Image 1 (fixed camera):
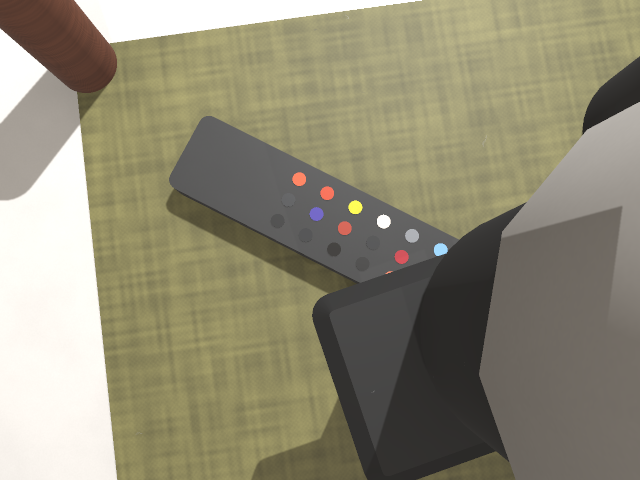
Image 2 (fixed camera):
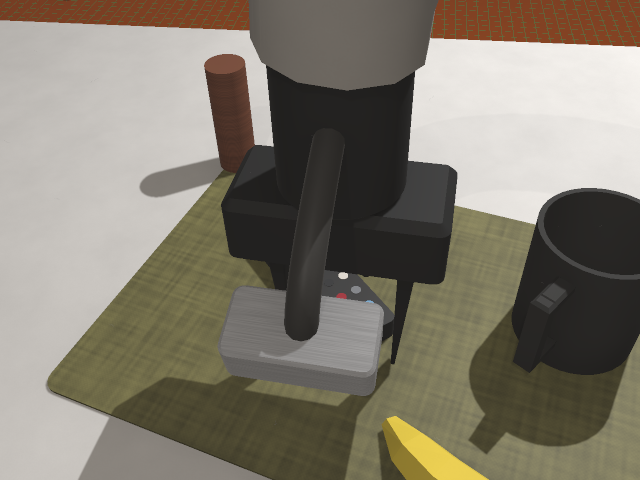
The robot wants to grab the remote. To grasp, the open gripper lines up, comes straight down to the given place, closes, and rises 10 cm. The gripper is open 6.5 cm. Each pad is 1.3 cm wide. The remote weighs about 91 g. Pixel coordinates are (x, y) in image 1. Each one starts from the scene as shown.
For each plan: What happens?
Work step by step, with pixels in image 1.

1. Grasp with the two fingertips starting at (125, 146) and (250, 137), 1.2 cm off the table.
Way in: a finger hits the remote at (253, 143).
Answer: A finger hits the remote on the way in.

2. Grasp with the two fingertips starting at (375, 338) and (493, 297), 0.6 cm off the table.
Way in: clear.
The fingers overlap it by 1.1 cm from their tips.
They meet a corner or a slope.
That's too steep for friction to hold.
Answer: It slips out as the fingers close.

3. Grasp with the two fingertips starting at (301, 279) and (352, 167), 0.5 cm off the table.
Way in: clear.
The fingers overlap it by 1.2 cm from their tips.
Width at the pads: 4.2 cm
Once gripped, the pads press on it head-on.
Weight: about 91 g
Center of mass: (323, 220), 0.2 cm horizontally from the middle of where it's gripped
The pads can hold that.
Answer: It's held firmly, and lifts cleanly.
